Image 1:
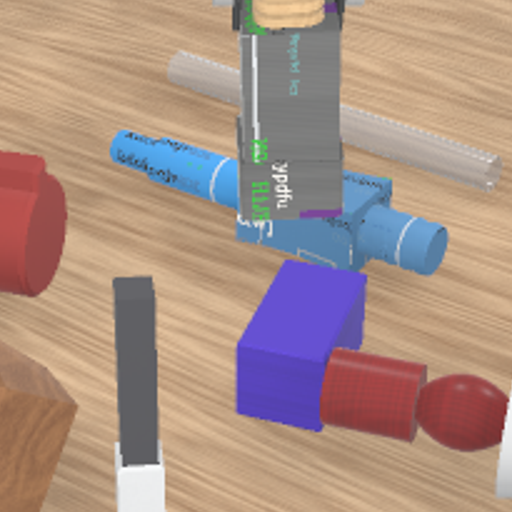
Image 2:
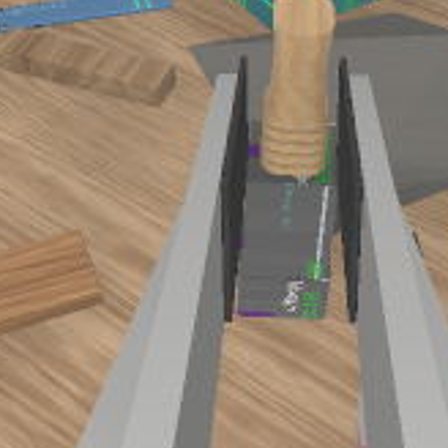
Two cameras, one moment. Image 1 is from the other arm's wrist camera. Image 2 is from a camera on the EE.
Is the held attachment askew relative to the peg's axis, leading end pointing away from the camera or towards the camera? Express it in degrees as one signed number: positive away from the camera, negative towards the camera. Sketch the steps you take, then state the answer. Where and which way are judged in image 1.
If it were straight, the held attachment would be seen about 59° from end-on
It's seen about 58° from end-on
Its upper end leans 59 - 58 = 1° towards the camera, so its leading end points away from the camera
Answer: 1
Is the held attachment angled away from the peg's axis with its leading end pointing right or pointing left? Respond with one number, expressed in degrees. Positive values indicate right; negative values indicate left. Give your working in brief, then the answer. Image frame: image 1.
Leading end at (288, 193)
30 mm back along its center line: (287, 23)
If it were straight, that would be at (294, 20)
The difference has a component of 7.0 px left
At about 6.74 px/mm, that's 7.0 / 6.74 = 1.0 mm
Its upper end leans asin(1.0 / 30) = 2° that way, so its leading end points right
Answer: 2
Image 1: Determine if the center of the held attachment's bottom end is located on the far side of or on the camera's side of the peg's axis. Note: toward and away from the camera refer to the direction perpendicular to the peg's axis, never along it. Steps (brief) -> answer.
Image 1: leading end at (288, 193), peg at (133, 287)
Image 2: leading end at (282, 284), peg at (404, 244)
Let g be the gap along the axis, d the offset away from image 1's camera, and s the offset to the right in image 1
s ≈ 24.3 mm
In image 1 it looks 14.4 mm out along the axis: 0.83 g + 0.56 d - 0.03 s = 14.4
In image 2 it looks -11.0 mm out along the axis: 0.68 g - 0.72 d - 0.13 s = -11.0
Solving: g = 6.6 mm, d = 17.2 mm
Answer: far side
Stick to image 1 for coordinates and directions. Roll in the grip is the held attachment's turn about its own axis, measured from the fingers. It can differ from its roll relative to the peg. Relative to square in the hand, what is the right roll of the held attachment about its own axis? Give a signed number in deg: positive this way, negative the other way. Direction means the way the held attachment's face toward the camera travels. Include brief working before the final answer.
Across its leading end, its midline runs from (238, 195) to (339, 190)
Square in the fingers, that would run from (238, 195) to (339, 190)
So it's rolled about 0°
Answer: 0
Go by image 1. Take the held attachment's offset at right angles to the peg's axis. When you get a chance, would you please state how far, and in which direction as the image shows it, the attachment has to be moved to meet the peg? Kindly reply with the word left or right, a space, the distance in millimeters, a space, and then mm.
left 24.3 mm
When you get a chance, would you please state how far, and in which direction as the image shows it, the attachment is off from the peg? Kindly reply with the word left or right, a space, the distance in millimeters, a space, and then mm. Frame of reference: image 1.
right 24.3 mm
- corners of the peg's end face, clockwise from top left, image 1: (112, 278), (151, 275), (155, 297), (115, 300)
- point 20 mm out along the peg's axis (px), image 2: (415, 172)
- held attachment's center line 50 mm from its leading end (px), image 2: (300, 60)
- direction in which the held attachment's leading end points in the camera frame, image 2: [-0.08, 0.78, 0.63]
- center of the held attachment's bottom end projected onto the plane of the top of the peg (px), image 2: (281, 307)
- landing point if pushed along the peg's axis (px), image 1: (287, 228)
